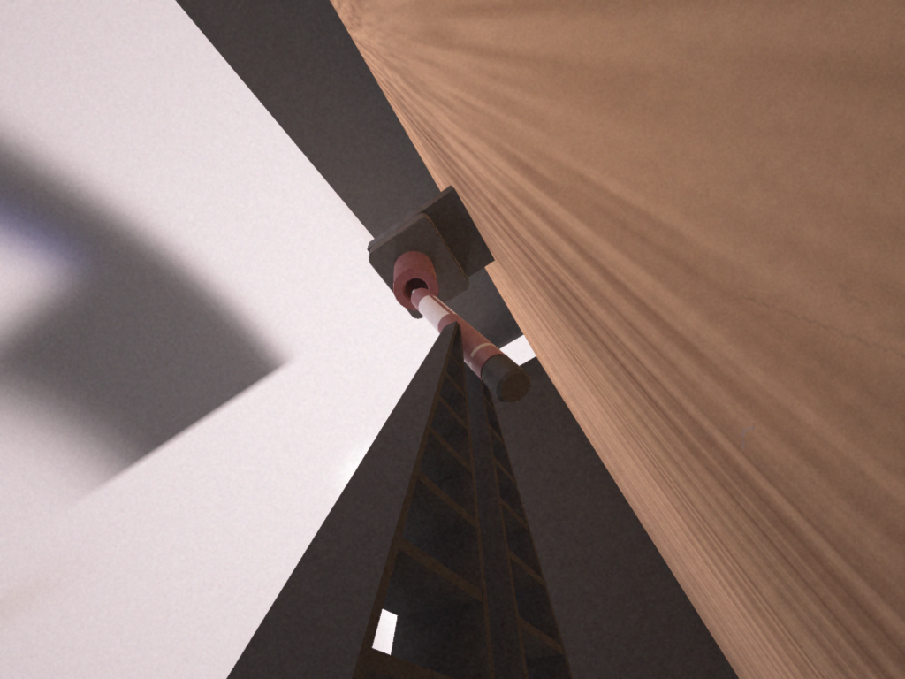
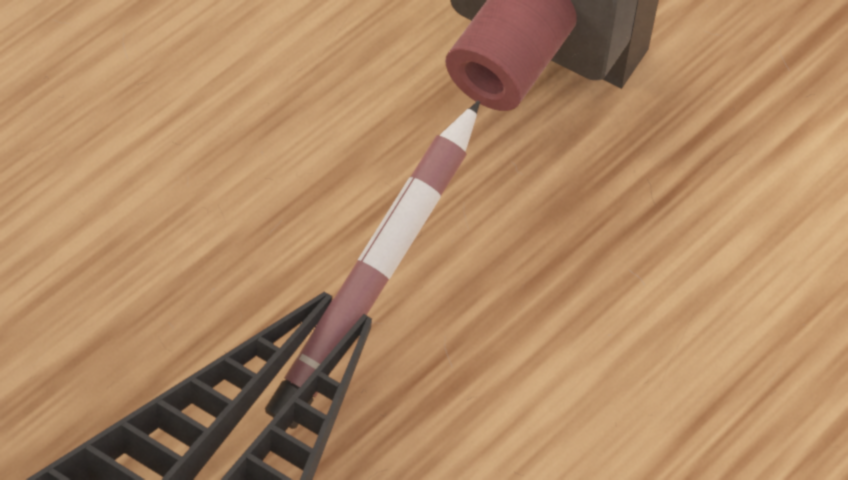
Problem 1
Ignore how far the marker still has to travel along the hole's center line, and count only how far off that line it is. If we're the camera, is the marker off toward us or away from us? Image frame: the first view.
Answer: toward us
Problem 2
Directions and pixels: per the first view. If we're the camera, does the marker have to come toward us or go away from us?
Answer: away from us
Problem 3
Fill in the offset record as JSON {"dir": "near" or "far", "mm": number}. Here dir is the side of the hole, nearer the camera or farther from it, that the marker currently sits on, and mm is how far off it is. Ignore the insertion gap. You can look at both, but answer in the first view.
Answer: {"dir": "near", "mm": 3}
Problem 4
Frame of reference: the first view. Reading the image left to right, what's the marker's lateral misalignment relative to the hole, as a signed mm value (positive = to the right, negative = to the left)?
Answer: -2 mm
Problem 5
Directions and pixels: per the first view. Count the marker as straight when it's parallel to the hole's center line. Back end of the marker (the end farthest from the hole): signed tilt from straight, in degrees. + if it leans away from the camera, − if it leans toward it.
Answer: -7°
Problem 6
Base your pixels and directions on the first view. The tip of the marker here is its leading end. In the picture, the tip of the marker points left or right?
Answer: left
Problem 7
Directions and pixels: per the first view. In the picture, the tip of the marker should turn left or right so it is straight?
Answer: right
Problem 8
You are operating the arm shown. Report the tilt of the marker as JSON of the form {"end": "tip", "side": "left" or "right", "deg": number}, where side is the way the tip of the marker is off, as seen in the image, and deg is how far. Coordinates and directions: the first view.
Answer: {"end": "tip", "side": "left", "deg": 13}
